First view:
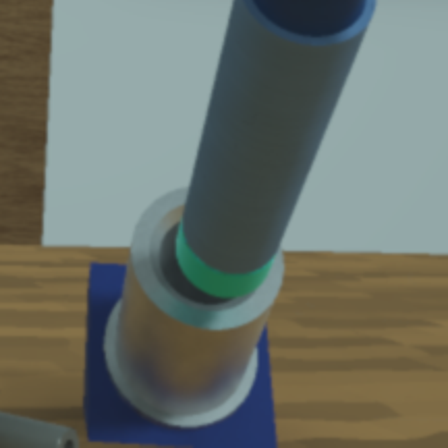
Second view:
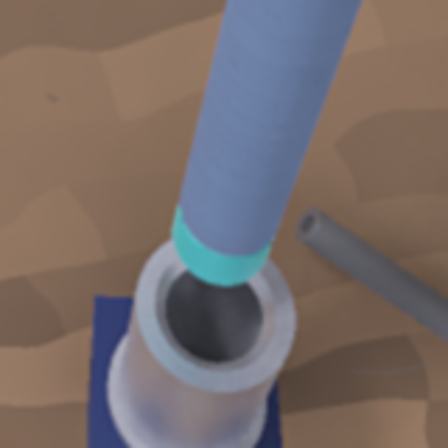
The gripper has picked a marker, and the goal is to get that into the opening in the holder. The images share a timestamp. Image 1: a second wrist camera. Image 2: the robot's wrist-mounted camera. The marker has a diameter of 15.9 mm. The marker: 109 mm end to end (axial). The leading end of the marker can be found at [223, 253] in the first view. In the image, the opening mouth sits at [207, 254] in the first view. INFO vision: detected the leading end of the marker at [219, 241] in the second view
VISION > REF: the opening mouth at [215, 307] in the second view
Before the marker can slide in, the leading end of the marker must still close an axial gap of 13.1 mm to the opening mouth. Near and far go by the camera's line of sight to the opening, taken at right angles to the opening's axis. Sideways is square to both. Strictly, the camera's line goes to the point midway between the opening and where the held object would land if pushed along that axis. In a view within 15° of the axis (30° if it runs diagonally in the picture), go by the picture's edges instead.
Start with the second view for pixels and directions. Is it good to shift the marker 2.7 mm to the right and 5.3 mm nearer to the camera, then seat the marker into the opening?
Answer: Not yet. Tilt the marker's rear end 3° nearer to the camera, pivoting on its leading end. Then make that move, and slide it straight in.
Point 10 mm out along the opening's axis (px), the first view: [214, 228]
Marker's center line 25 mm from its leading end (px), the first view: [244, 186]
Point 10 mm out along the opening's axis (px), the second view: [223, 284]
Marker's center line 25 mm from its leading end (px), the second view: [243, 162]
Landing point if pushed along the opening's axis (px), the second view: [209, 273]
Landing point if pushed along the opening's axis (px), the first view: [212, 286]
